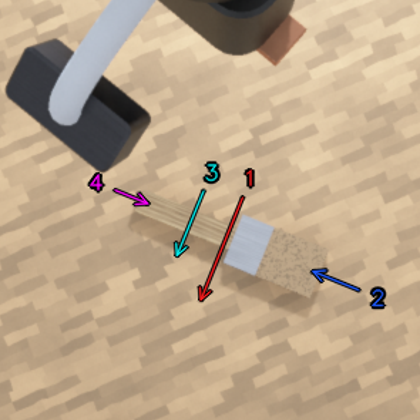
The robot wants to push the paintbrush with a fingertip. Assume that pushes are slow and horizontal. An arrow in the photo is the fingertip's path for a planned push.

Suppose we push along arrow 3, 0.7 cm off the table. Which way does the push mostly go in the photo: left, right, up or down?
down

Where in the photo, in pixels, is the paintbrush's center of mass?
[239, 241]

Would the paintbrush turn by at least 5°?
Yes
